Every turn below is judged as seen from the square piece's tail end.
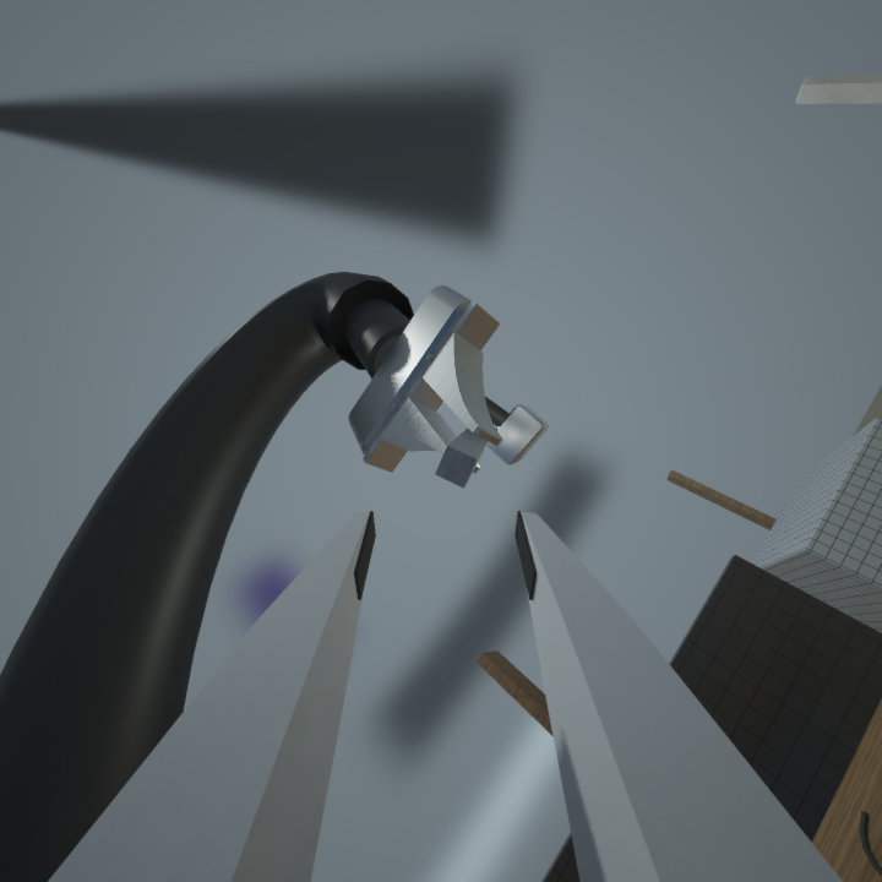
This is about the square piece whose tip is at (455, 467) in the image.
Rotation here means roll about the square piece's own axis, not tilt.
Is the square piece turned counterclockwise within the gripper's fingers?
No
